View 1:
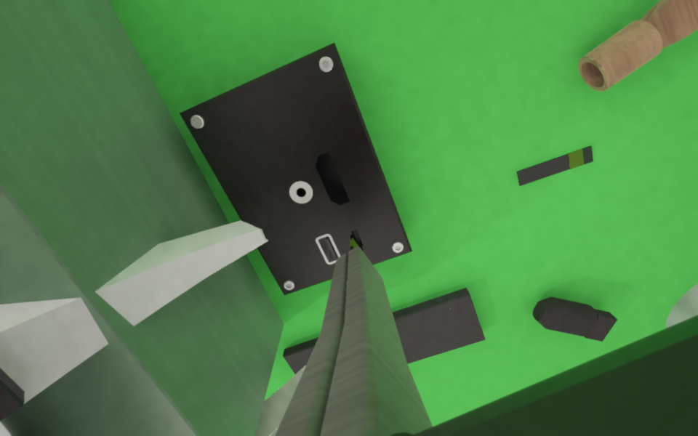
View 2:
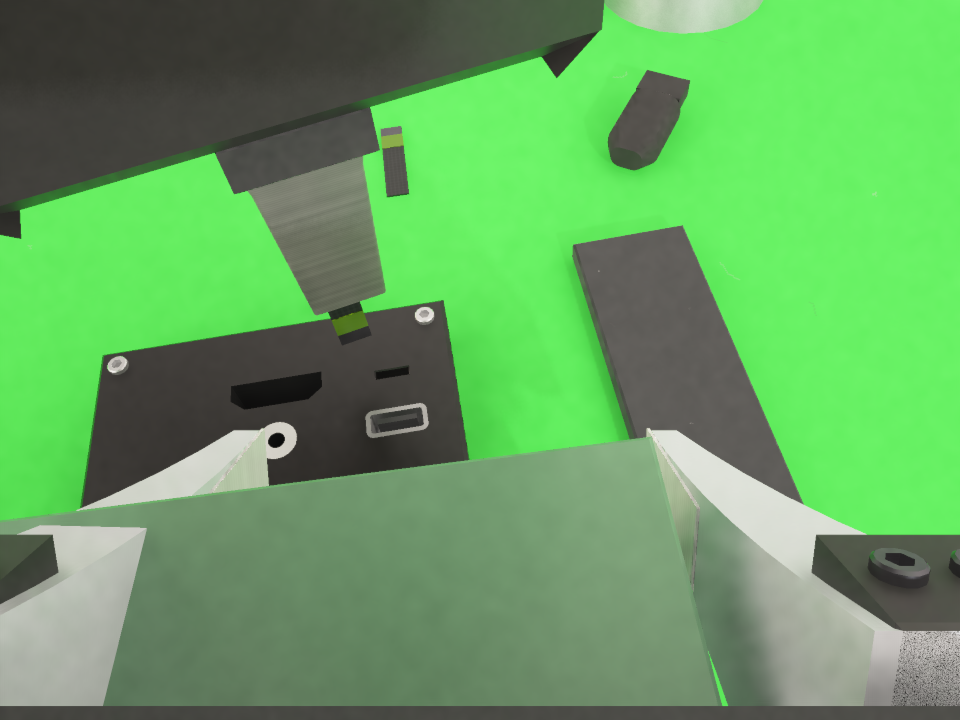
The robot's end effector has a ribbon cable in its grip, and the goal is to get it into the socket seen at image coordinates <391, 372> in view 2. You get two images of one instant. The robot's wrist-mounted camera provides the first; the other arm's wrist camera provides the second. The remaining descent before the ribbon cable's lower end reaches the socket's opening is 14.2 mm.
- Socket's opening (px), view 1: [357, 239]
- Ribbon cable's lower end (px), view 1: [356, 241]
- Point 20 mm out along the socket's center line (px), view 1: [358, 262]
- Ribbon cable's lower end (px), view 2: [356, 338]
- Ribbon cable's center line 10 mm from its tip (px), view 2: [346, 313]
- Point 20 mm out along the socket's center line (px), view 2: [377, 326]
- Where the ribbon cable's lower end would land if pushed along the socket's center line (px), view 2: [367, 370]
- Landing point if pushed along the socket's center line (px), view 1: [356, 226]

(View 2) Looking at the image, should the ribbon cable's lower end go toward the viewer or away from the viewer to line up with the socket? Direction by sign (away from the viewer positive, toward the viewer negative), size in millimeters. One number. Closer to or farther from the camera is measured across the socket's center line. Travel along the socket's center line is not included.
-3

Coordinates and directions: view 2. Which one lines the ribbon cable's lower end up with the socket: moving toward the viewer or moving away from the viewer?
Toward

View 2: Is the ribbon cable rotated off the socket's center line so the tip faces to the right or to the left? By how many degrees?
0.8 deg right

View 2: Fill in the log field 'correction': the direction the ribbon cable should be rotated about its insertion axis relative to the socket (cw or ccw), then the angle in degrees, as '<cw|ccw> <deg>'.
cw 11.9

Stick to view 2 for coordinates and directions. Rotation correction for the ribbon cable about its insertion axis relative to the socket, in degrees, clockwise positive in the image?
+11.9

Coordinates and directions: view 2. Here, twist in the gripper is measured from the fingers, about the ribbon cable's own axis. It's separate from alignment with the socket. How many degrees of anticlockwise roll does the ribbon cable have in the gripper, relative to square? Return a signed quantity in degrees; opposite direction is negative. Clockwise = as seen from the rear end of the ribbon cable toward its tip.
0.0
